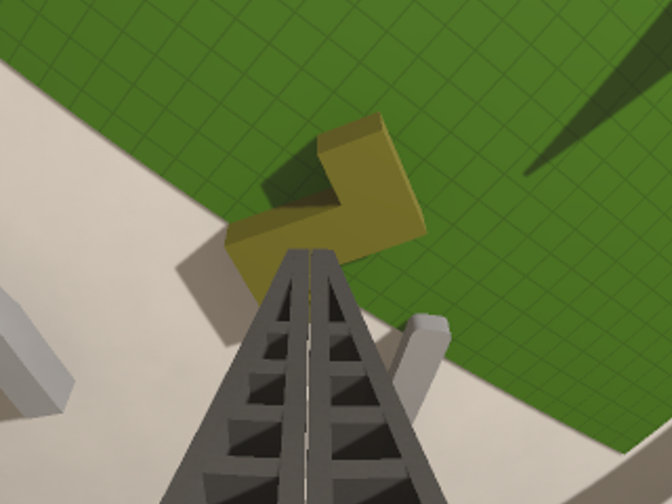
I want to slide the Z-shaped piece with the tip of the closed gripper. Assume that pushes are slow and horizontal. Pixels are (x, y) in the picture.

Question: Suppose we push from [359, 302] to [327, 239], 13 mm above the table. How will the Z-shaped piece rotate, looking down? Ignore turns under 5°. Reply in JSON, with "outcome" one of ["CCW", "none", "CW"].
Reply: {"outcome": "none"}
